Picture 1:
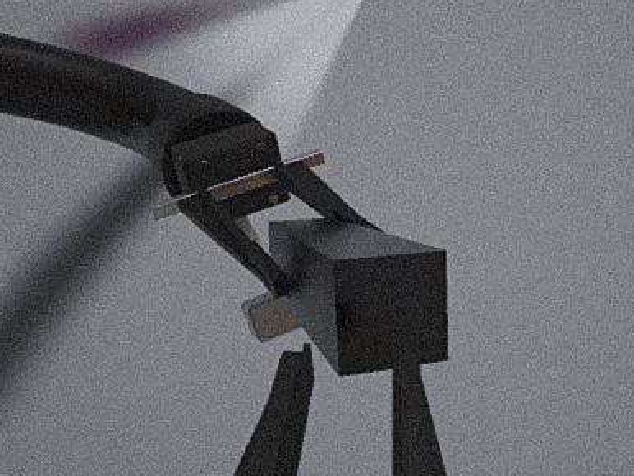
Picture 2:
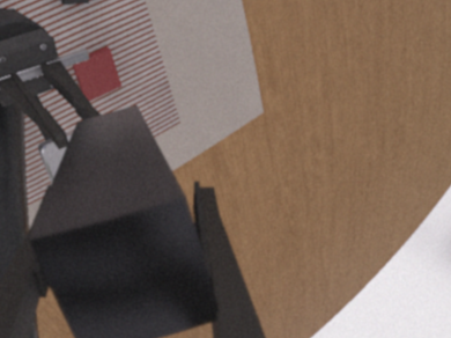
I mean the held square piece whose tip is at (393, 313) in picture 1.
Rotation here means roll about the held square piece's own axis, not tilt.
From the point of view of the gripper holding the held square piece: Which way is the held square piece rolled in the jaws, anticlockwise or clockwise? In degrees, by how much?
15.8° anticlockwise

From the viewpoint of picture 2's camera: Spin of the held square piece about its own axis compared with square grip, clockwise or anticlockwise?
Anticlockwise

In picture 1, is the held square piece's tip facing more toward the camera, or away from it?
Toward
